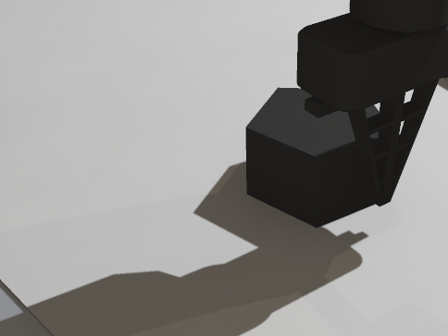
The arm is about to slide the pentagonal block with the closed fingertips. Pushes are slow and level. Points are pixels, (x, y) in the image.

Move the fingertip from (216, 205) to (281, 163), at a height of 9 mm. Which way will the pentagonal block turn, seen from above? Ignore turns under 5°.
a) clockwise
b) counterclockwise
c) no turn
a
